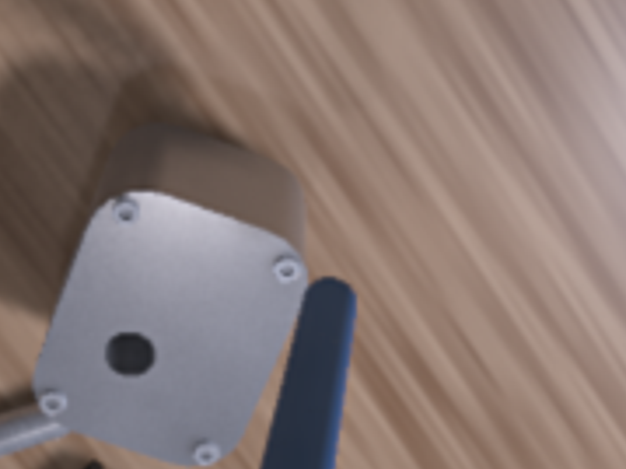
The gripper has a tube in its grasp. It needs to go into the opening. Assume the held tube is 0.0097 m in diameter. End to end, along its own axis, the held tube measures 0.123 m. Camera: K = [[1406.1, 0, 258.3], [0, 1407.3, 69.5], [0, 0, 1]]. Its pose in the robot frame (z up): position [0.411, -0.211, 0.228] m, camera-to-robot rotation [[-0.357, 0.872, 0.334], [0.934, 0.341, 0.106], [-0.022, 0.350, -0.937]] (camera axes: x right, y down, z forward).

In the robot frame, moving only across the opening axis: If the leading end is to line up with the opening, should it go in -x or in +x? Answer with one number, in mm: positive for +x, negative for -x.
+33.9
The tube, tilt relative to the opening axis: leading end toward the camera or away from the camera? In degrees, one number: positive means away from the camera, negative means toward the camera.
+9
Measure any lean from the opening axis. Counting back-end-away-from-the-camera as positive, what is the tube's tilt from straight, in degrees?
-9 degrees
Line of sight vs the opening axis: 33°
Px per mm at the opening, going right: 5.2
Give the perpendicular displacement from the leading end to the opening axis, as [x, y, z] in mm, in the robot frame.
[33.9, -27.2, 0.0]
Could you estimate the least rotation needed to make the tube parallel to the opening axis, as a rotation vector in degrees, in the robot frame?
[-9, 7, 0]
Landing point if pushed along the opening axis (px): x=327, y=254
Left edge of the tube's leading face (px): x=302, y=299
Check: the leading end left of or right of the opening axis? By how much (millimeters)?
Right, 35.5 mm
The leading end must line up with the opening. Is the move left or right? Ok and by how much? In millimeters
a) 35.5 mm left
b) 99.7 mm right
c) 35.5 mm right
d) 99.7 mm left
a
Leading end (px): x=329, y=303
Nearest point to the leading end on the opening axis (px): x=119, y=407
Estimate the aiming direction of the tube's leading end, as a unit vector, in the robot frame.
[0.12, 0.15, -0.98]
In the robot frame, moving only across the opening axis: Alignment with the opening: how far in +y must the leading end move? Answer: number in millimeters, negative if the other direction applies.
-27.2
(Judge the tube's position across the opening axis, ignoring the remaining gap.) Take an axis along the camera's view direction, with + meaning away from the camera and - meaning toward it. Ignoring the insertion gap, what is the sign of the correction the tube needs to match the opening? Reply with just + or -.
+
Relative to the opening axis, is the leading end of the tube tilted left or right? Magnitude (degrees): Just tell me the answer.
Right, 6°
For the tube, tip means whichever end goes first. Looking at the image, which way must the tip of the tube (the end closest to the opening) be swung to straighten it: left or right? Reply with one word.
left
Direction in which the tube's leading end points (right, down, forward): [0.12, -0.19, 0.98]
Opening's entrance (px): x=130, y=354
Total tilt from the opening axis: 11°
